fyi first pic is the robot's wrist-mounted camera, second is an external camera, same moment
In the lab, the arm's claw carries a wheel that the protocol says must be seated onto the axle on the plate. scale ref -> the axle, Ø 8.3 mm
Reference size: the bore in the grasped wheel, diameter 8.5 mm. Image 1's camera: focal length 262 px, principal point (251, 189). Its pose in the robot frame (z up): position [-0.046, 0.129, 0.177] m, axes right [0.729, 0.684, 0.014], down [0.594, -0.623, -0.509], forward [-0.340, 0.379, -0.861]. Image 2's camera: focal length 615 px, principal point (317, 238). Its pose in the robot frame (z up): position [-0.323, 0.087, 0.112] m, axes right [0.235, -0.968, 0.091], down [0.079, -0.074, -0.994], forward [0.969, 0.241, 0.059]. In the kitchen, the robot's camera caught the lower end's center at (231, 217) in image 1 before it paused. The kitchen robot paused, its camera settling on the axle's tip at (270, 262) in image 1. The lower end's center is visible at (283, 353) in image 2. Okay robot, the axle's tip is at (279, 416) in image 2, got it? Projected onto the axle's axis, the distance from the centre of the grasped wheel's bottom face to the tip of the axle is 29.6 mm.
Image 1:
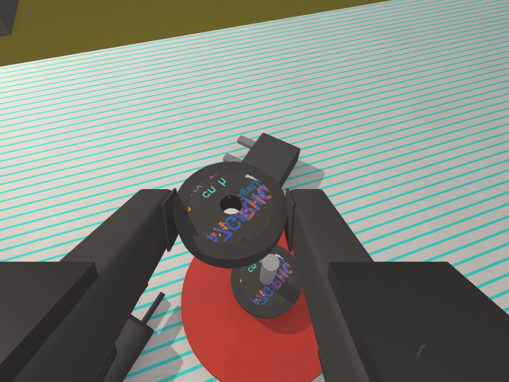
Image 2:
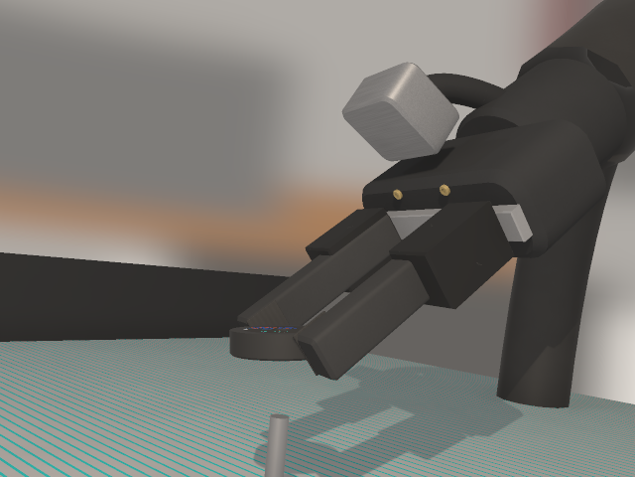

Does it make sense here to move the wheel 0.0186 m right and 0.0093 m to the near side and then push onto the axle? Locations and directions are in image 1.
Not yet. Swing the wheel's rear end 2° left and 5° to the near side, pivoting on its lower end. Then make that move, and slide it straight on.
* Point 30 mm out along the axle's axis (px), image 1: (276, 241)
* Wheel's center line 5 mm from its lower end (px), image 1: (231, 210)
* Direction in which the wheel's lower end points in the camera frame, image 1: [-0.06, 0.57, 0.82]
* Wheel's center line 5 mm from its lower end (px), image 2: (283, 341)
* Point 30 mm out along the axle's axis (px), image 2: (286, 347)
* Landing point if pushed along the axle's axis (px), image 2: (276, 428)
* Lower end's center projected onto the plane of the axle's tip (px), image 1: (234, 241)
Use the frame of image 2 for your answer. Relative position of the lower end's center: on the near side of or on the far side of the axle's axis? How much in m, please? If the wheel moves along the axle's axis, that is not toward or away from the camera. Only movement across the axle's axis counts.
Near side, 0.0208 m
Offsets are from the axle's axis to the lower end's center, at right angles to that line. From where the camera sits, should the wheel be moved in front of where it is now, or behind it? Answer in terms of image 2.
behind
